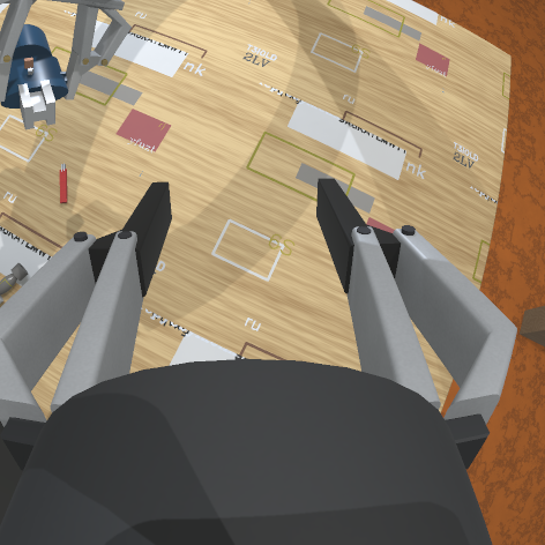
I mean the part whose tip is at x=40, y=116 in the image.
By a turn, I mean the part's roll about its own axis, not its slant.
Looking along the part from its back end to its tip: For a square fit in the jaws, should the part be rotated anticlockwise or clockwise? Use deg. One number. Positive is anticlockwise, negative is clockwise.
19

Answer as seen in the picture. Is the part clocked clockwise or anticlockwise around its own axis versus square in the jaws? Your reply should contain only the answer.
Anticlockwise

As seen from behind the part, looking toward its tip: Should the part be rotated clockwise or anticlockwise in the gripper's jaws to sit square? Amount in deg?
Anticlockwise, 19°
